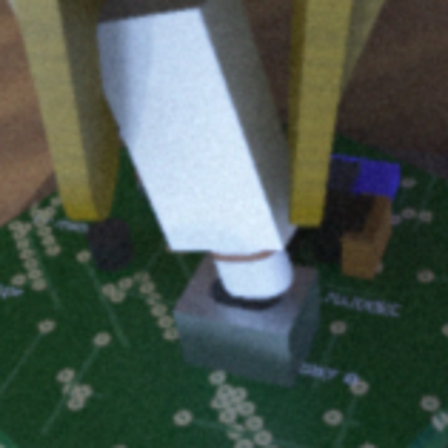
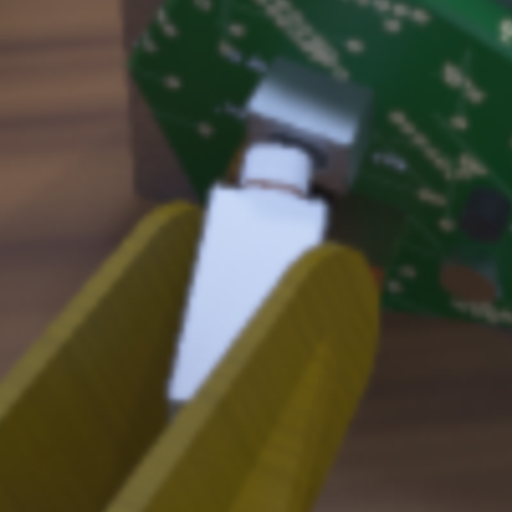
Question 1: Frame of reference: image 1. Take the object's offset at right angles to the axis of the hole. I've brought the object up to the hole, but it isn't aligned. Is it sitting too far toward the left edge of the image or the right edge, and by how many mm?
The right edge, 1.3 mm

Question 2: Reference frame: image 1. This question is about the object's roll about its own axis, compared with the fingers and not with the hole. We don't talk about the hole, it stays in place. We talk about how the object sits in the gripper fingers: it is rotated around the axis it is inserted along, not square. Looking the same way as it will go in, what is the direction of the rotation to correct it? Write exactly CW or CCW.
CCW

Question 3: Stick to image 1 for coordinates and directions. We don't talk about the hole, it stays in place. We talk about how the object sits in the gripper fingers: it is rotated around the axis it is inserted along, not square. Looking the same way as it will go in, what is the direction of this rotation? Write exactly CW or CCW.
CW

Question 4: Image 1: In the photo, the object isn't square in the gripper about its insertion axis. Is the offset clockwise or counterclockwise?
Clockwise

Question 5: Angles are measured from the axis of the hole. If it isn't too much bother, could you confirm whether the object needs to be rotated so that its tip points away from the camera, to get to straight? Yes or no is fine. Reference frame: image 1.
Yes

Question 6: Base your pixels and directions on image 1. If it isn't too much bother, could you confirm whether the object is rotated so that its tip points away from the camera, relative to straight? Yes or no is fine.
No

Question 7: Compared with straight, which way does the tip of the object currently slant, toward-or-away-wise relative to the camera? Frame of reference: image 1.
Toward the camera

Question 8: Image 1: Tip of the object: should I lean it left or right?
Left.

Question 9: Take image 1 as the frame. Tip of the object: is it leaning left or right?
Right.

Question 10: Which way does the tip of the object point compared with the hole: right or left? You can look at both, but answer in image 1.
Right
